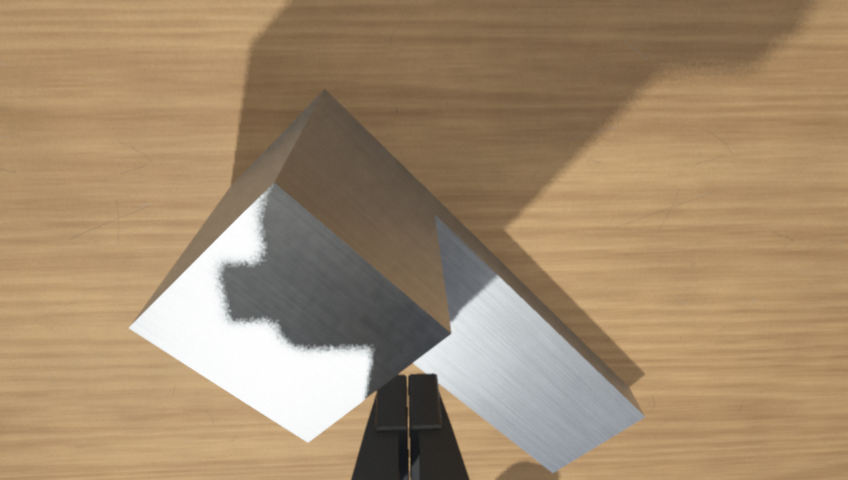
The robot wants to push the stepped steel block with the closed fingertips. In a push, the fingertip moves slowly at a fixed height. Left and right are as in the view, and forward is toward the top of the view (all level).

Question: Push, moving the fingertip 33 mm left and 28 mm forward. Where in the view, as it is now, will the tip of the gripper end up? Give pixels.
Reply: (263, 316)

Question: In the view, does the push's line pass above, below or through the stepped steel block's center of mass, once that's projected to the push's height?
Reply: Below it

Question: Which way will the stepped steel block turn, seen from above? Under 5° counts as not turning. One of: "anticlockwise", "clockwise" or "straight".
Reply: clockwise
